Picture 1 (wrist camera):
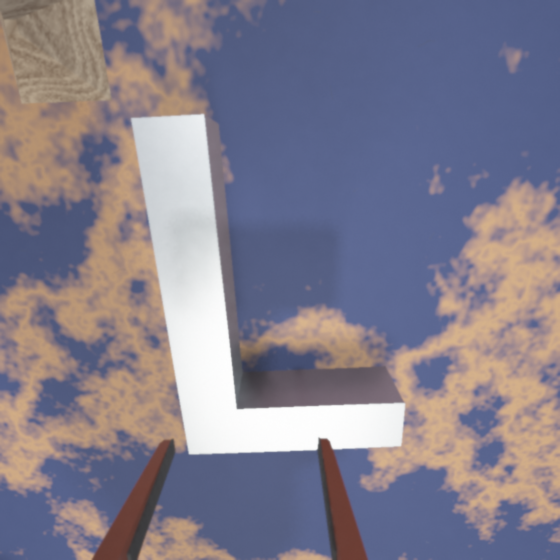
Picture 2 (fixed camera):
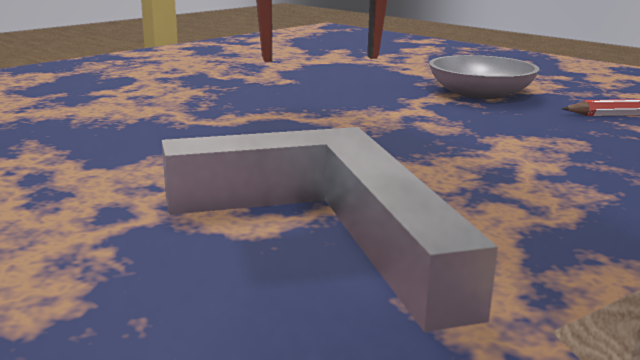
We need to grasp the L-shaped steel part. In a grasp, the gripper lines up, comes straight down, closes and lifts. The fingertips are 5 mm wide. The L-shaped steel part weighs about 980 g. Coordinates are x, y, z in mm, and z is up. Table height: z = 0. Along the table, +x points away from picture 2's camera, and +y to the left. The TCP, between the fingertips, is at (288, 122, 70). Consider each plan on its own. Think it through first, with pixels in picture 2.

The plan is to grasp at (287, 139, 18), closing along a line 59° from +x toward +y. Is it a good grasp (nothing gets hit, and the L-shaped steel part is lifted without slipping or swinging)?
Open fingertips: (240, 176) and (317, 195)
Their height above the table: 18 mm
Way in: clear.
Between the pads: nothing. They close 7 mm to the side of it.
Answer: No.

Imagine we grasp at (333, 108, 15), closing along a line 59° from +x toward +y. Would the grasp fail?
Open fingertips: (314, 149) and (385, 164)
Their height above the table: 15 mm
Way in: clear.
The fingers overlap it by 12 mm from their tips.
They meet a corner or a slope.
That's too steep for friction to hold.
Answer: Yes

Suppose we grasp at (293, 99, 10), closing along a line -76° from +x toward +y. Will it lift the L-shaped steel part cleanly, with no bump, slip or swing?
Open fingertips: (328, 202) and (415, 195)
Their height above the table: 10 mm
Way in: clear.
The fingers overlap it by 17 mm from their tips.
Width at the pads: 22 mm
Once gripped, the pads press on it head-on.
Weight: about 980 g
Center of mass: (332, 193), 17 mm horizontally from the middle of where it's gripped
The pads can hold that.
Answer: Yes
